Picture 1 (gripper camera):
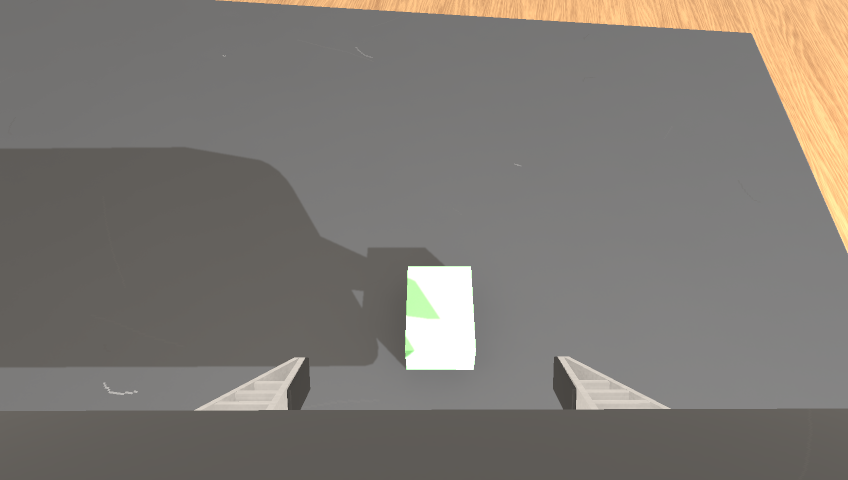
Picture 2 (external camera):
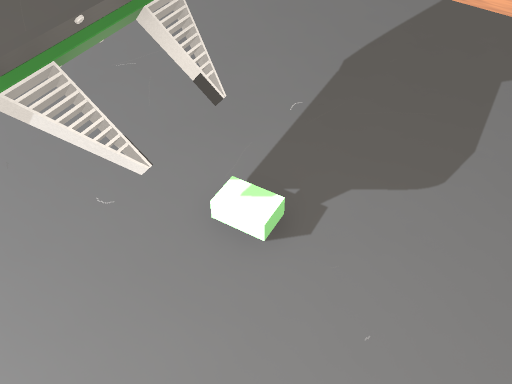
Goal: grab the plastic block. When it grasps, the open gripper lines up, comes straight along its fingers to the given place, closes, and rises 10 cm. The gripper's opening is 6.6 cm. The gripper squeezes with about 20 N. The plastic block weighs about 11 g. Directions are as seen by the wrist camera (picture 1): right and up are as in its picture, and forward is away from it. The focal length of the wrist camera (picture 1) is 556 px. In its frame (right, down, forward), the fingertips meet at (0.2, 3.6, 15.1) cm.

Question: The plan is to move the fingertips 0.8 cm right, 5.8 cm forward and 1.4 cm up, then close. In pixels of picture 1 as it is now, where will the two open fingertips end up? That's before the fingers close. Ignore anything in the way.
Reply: (362, 300) and (538, 299)

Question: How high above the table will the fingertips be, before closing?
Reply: 0.8 cm

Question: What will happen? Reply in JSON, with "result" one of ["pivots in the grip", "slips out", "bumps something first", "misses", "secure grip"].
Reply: {"result": "secure grip"}

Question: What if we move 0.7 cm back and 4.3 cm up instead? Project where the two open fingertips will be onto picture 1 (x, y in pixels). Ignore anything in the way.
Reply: (303, 214) and (559, 212)

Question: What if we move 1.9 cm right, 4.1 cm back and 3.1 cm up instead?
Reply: (362, 265) and (696, 263)

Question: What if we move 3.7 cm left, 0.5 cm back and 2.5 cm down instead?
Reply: (166, 472) and (417, 471)
